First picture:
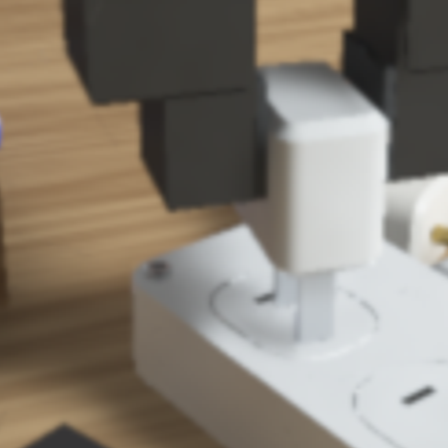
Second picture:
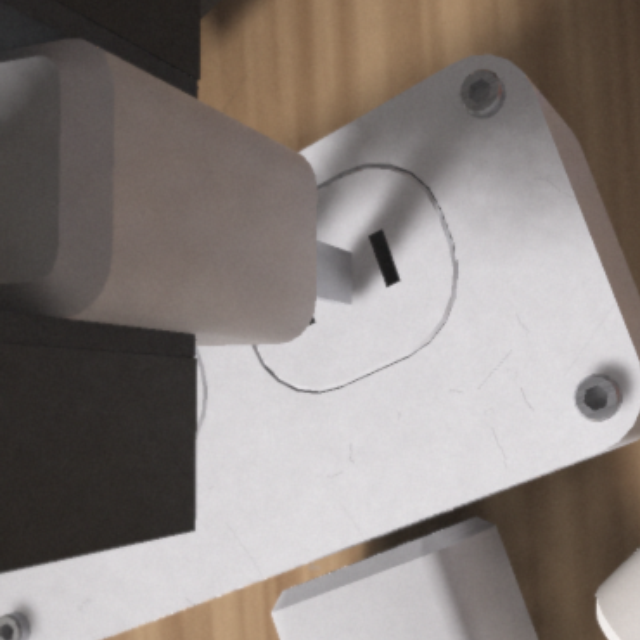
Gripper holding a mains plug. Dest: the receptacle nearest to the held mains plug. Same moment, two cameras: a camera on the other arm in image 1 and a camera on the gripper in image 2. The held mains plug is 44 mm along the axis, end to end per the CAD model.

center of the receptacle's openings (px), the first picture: (293, 310)
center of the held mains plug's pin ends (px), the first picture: (303, 322)
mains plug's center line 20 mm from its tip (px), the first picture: (305, 220)
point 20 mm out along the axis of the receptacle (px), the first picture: (297, 211)
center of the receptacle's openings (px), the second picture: (341, 279)
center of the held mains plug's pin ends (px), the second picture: (303, 281)
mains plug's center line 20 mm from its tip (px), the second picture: (181, 250)
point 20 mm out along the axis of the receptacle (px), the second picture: (225, 250)
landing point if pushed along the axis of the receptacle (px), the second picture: (306, 282)
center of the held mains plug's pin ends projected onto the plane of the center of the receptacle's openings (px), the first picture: (302, 325)
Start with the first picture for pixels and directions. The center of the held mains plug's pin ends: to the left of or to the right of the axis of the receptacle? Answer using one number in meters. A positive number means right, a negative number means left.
+0.0018
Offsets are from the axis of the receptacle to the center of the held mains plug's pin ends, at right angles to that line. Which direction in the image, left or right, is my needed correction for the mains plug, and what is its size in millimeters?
Left, 1.8 mm
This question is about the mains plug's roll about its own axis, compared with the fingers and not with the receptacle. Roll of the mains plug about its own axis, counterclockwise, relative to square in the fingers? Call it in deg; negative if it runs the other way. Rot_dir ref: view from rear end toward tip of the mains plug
0.0
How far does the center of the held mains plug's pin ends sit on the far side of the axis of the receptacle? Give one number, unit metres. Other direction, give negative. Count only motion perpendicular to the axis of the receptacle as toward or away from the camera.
-0.0047
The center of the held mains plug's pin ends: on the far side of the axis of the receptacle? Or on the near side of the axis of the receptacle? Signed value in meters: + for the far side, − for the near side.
-0.0047
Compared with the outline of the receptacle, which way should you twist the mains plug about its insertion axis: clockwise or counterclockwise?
Twist it counterclockwise.
